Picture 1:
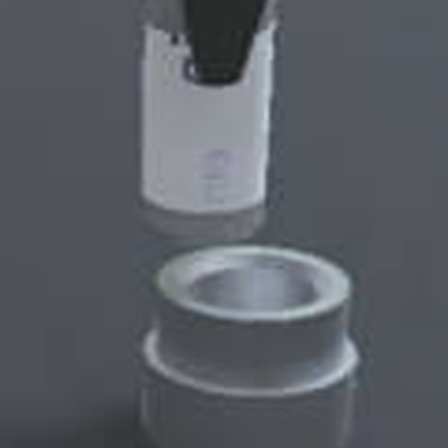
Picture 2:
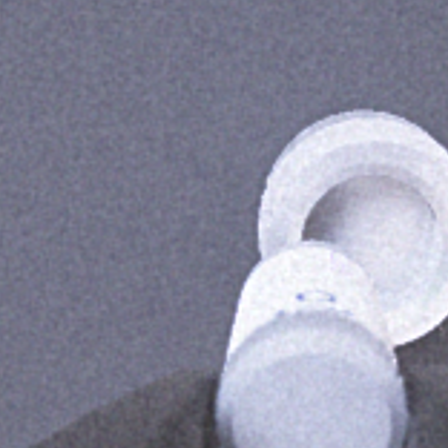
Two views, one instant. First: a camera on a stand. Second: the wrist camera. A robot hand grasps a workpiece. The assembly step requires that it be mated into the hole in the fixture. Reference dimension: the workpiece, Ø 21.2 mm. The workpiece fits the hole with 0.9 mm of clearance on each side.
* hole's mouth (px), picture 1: (253, 281)
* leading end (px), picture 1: (201, 228)
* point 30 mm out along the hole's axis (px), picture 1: (261, 112)
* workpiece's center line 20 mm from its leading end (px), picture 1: (205, 117)
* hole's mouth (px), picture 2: (371, 250)
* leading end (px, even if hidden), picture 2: (310, 305)
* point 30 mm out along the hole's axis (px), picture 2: (387, 305)
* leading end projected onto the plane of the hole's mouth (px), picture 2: (309, 293)
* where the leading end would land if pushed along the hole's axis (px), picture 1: (200, 263)
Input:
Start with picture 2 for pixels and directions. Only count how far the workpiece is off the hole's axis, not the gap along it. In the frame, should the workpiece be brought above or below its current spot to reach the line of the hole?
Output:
Above
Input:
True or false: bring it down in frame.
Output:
False
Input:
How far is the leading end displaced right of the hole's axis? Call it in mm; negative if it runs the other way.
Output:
-9.9
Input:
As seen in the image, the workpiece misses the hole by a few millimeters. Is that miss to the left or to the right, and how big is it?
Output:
To the left, 9.9 mm
